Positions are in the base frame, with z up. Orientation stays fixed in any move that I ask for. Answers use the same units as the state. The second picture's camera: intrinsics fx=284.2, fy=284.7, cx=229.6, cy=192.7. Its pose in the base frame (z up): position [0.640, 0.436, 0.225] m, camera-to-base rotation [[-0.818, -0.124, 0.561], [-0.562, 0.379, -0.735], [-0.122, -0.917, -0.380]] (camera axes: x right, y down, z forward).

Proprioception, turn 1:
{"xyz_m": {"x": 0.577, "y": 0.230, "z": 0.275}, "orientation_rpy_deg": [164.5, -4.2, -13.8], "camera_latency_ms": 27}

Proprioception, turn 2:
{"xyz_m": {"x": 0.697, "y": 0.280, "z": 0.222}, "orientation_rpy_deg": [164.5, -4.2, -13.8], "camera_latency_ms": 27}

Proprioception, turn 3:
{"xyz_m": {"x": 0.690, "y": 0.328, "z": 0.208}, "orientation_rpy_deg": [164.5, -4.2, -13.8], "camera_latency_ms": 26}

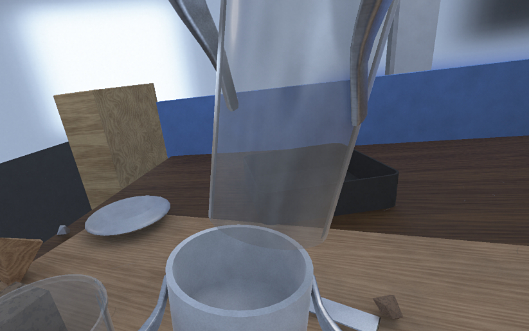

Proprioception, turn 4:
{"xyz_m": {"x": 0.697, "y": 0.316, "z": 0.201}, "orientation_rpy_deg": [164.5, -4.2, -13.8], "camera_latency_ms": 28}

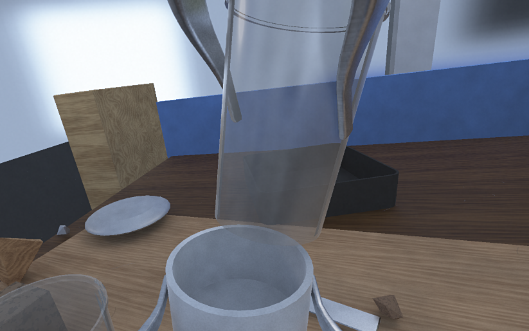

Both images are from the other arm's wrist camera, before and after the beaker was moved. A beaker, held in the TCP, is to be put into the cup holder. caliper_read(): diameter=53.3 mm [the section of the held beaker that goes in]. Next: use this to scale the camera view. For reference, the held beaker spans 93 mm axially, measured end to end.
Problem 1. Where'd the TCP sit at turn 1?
{"x": 0.577, "y": 0.230, "z": 0.275}
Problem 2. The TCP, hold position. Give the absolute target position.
{"x": 0.697, "y": 0.316, "z": 0.201}
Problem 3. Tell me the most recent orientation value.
[164.5, -4.2, -13.8]
